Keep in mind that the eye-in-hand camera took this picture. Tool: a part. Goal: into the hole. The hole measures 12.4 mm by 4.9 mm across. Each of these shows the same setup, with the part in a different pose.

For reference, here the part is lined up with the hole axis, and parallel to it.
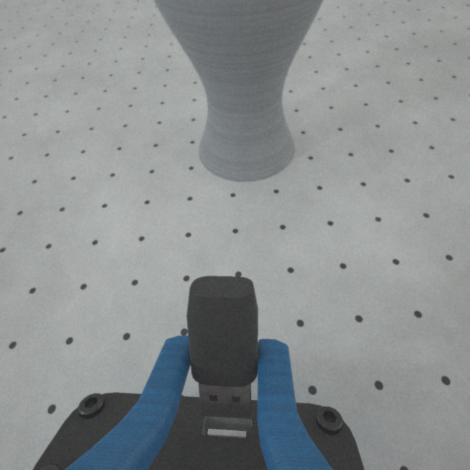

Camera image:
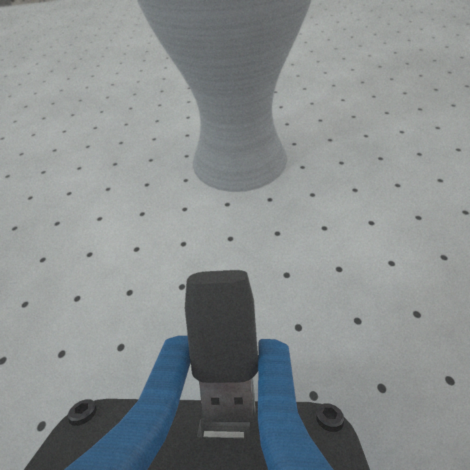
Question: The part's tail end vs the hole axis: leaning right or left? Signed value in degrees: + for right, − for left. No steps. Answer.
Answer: -1
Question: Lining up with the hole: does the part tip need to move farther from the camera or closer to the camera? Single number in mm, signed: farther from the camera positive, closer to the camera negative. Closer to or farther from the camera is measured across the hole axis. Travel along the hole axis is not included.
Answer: 1

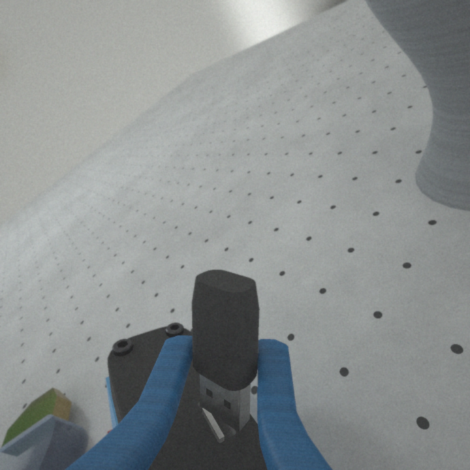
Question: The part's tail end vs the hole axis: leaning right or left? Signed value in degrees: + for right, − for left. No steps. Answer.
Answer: 0
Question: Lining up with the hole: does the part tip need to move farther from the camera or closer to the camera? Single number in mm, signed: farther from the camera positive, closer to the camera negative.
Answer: 3

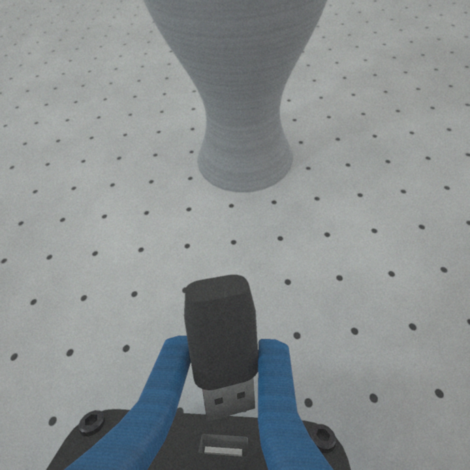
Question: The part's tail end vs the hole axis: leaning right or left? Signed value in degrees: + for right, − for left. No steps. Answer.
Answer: -3
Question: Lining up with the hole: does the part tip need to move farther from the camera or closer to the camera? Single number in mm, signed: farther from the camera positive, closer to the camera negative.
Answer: 0

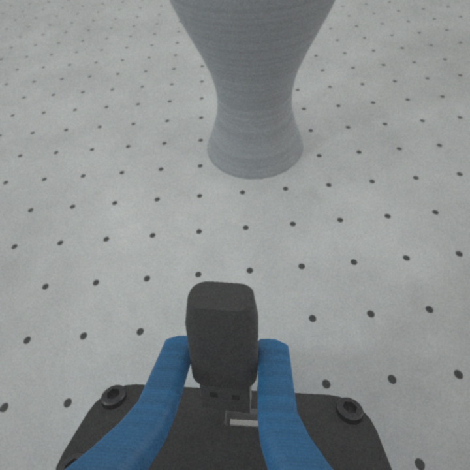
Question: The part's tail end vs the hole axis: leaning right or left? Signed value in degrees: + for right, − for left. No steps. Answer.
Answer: -1
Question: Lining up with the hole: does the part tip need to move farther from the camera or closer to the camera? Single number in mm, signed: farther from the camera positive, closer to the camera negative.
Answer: -1

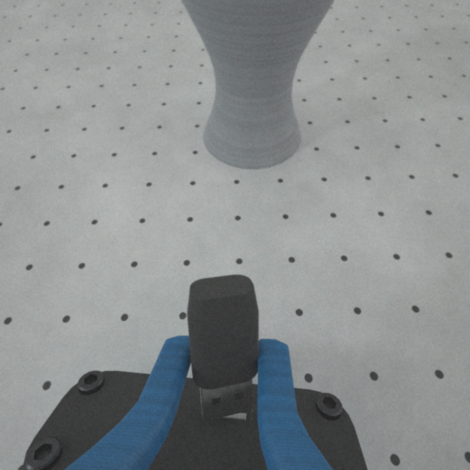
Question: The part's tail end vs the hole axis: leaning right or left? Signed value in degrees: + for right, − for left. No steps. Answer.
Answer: -3
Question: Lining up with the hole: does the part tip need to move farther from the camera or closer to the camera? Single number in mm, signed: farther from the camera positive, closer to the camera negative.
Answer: 2

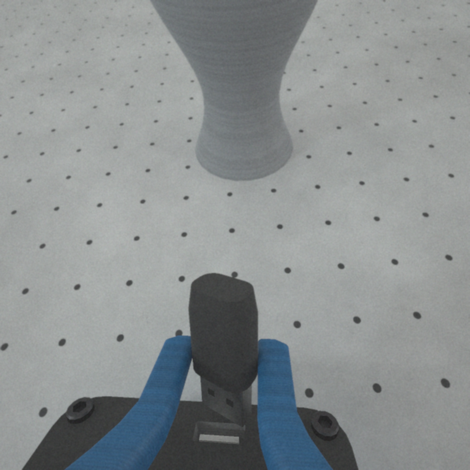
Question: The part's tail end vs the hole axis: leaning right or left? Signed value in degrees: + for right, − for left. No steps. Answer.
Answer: 0
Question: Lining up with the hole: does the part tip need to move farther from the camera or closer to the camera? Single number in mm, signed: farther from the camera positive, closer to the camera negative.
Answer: -2

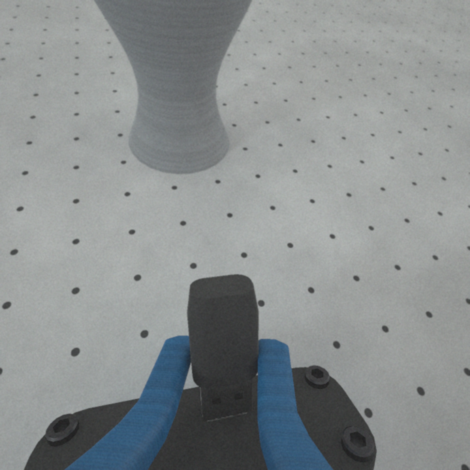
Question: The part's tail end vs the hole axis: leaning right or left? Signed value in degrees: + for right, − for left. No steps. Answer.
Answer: 0
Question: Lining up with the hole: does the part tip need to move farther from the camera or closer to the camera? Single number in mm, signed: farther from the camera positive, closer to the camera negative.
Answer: 0
